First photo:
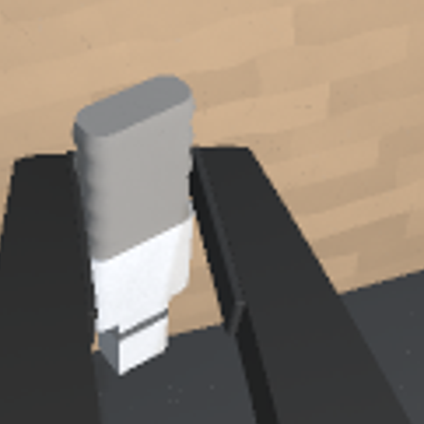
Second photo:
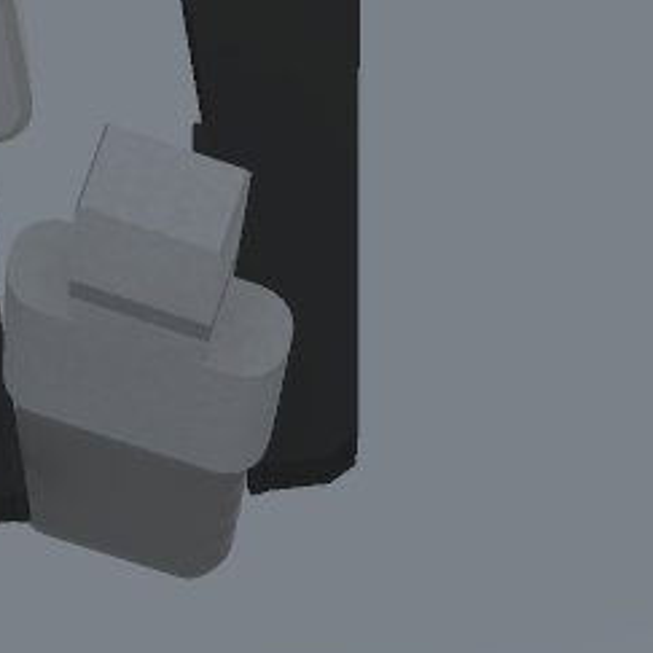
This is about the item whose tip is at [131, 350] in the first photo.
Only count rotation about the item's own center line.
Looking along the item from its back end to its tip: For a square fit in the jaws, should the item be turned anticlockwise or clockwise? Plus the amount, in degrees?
Clockwise, 25 degrees

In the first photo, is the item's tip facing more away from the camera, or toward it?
Away
